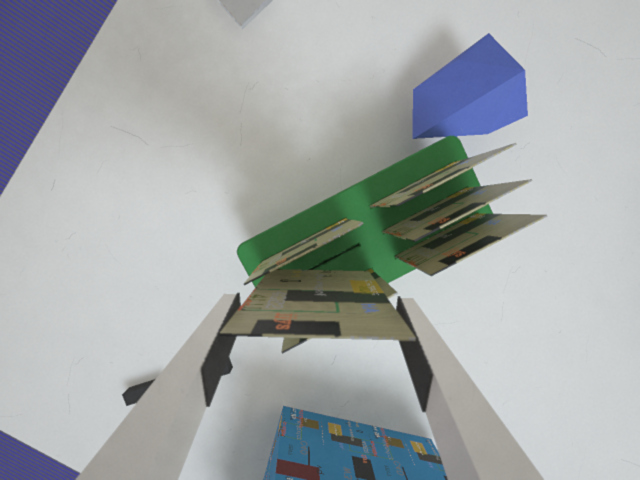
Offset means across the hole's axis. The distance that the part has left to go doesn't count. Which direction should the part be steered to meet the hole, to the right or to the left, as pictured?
It should be steered to the left.
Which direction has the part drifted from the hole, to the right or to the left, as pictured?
It has drifted to the right.
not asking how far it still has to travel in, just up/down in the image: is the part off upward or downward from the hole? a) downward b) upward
a
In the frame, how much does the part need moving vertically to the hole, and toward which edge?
1.1 mm, toward the top edge
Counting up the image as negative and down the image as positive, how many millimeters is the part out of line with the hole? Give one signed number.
+1.1 mm
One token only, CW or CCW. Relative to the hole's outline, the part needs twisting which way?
CCW
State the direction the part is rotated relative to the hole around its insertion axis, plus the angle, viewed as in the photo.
clockwise, 29°
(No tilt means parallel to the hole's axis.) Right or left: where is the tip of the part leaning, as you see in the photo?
right
